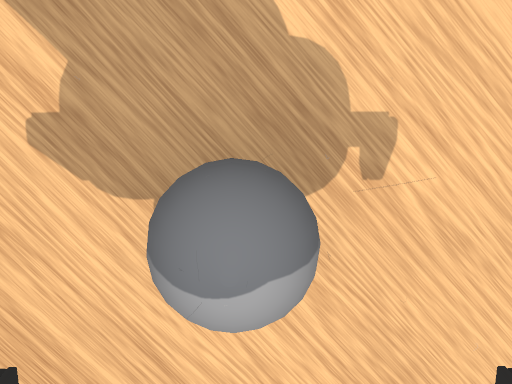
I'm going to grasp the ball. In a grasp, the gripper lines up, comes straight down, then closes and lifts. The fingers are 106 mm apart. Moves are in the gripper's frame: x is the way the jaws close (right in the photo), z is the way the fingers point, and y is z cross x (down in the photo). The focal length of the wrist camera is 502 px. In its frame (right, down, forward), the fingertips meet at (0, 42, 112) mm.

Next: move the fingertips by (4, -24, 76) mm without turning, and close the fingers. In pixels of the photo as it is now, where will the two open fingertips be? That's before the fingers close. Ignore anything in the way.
(119, 193) and (415, 193)

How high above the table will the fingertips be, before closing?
43 mm

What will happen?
It slips out as the fingers close.
